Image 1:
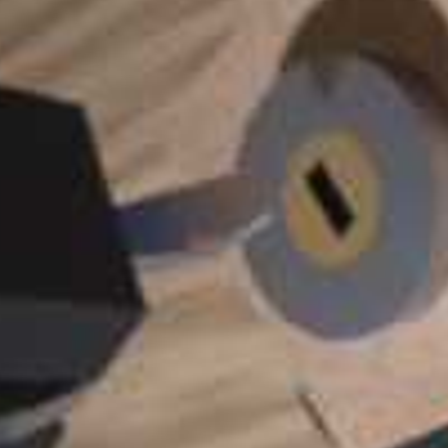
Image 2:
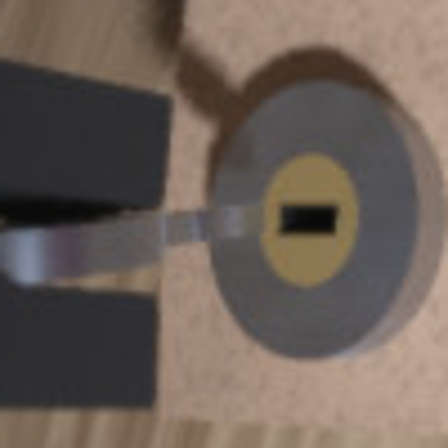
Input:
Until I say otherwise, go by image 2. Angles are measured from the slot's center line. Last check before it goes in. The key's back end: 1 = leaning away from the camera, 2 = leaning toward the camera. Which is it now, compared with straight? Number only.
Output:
2
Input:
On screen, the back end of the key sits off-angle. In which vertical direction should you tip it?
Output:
Up
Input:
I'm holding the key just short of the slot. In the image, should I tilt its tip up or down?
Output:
Down
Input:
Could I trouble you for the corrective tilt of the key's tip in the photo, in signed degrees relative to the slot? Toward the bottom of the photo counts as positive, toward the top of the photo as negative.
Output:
+6°
